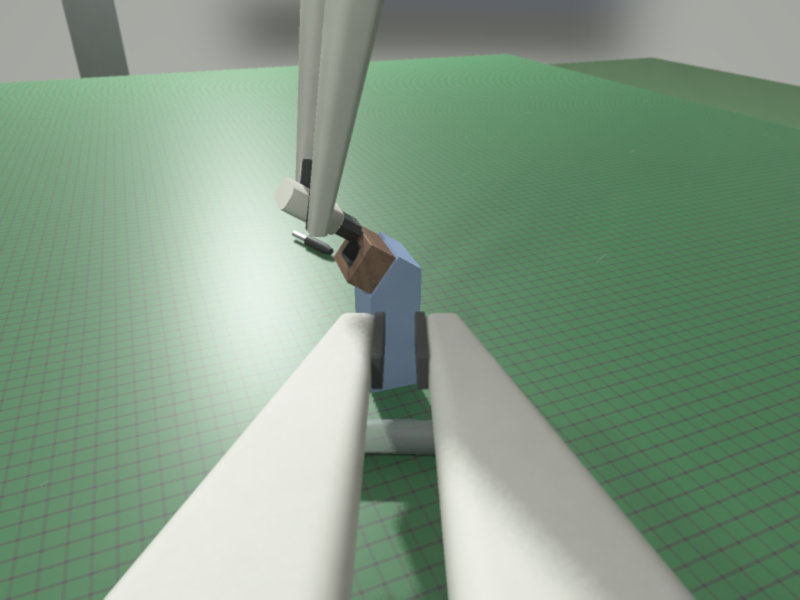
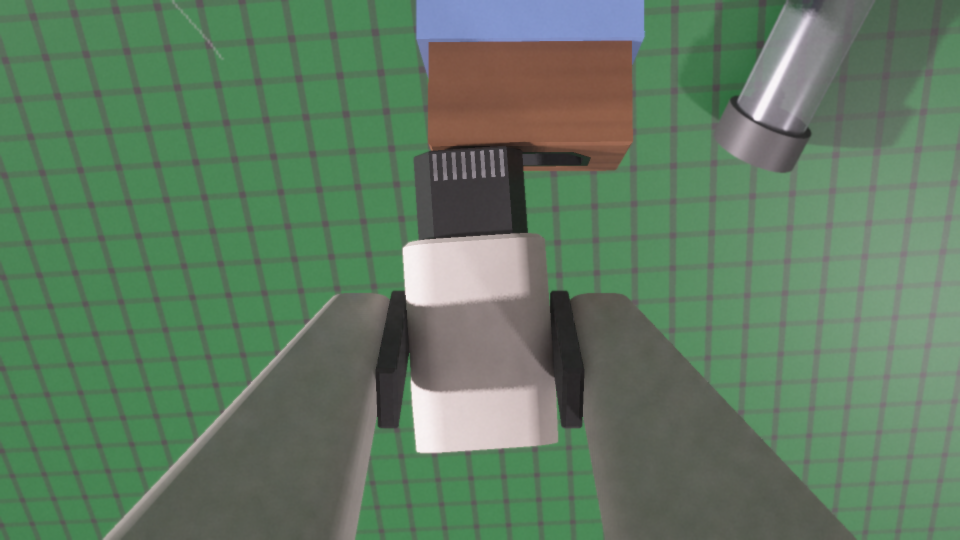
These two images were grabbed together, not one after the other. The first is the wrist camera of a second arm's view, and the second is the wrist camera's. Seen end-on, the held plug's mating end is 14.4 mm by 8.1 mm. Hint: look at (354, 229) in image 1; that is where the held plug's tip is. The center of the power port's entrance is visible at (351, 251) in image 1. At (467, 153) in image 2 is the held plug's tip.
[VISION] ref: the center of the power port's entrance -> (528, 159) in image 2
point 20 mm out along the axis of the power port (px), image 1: (314, 232)
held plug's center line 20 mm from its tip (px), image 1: (319, 211)
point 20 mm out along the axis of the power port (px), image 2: (529, 302)
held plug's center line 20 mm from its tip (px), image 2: (477, 304)
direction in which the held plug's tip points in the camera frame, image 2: [-0.07, -0.99, 0.08]
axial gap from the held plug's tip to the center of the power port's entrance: 0.6 mm
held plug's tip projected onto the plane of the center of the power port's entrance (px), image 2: (467, 149)
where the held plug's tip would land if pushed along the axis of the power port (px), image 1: (355, 230)
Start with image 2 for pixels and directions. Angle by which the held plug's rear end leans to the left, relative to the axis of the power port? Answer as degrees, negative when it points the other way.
-4
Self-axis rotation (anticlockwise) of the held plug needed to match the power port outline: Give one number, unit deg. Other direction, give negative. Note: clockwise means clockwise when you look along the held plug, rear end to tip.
2
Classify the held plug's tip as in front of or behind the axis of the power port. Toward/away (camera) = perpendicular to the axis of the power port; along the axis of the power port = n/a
in front
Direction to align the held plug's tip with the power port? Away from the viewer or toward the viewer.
away
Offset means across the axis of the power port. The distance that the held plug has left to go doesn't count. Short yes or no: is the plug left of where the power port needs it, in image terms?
Yes
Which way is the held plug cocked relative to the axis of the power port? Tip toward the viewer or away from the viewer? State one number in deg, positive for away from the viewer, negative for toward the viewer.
0
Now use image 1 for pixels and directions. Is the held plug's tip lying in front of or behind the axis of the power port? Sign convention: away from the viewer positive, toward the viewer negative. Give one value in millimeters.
6.2
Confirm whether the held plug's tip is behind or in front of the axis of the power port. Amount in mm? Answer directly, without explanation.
6.2 mm behind
